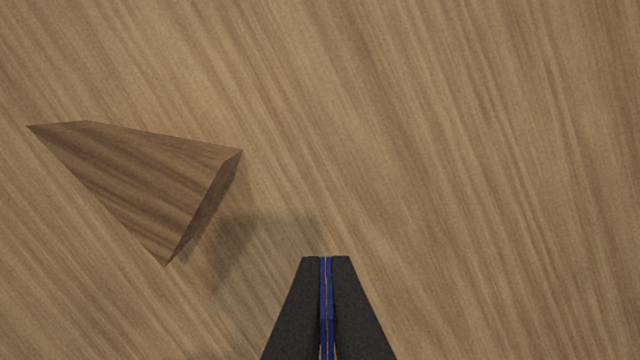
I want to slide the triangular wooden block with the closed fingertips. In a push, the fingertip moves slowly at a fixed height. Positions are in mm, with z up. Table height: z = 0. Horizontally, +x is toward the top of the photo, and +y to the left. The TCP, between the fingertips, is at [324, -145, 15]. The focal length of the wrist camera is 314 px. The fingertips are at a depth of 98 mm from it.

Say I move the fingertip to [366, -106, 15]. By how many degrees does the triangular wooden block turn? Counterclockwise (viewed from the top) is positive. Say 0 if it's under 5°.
43

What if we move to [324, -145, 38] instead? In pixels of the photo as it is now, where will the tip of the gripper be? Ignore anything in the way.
[327, 331]

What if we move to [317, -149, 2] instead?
[334, 276]

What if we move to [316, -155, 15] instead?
[355, 299]
